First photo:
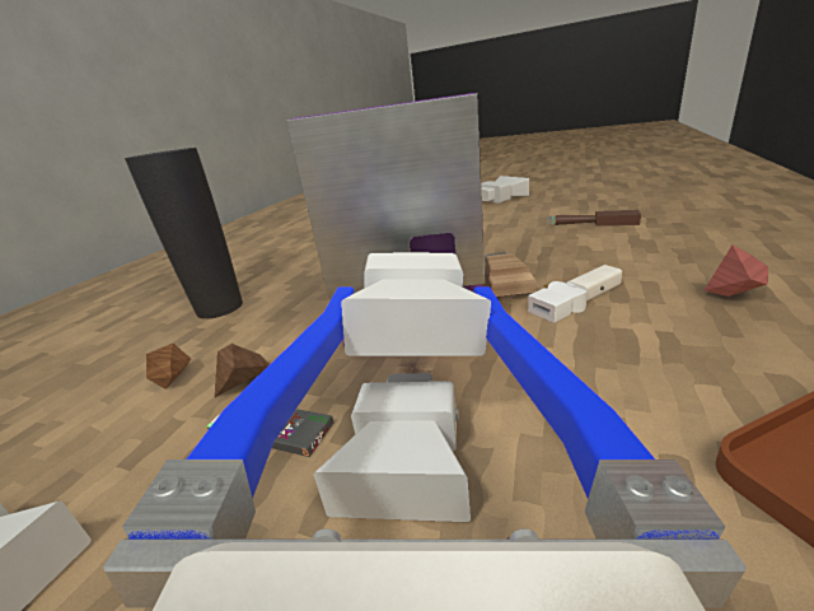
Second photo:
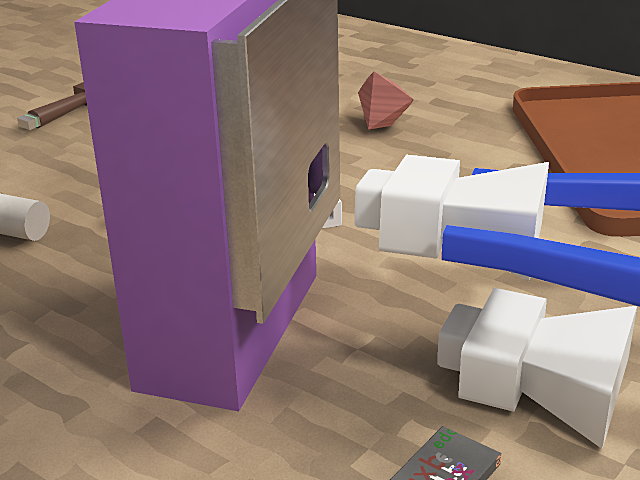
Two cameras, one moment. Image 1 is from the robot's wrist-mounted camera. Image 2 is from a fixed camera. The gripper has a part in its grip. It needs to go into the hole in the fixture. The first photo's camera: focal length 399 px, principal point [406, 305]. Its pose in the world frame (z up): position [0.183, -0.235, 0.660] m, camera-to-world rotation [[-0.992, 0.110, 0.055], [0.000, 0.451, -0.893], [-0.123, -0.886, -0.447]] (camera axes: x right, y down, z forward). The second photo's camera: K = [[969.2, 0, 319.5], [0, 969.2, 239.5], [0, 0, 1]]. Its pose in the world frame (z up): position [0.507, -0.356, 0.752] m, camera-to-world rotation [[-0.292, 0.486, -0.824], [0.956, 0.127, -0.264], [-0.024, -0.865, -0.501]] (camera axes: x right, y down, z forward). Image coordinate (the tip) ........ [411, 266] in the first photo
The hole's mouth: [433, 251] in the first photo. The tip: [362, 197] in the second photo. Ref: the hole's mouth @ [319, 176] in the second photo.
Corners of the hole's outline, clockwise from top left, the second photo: [328, 140], [329, 183], [309, 213], [308, 168]
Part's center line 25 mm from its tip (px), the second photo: [427, 205]
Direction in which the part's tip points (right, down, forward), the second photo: [-0.96, -0.13, 0.25]
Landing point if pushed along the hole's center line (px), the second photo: [309, 190]
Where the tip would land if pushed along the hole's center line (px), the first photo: [411, 253]
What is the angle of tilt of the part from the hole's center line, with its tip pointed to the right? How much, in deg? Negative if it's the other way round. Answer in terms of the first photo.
-1
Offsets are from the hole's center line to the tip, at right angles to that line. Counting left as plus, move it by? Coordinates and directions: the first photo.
-13.0 mm
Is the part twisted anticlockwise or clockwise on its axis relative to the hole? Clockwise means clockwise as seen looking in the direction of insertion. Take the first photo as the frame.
Clockwise
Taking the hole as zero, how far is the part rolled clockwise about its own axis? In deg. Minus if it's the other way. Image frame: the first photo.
8
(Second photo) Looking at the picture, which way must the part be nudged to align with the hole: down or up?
Up
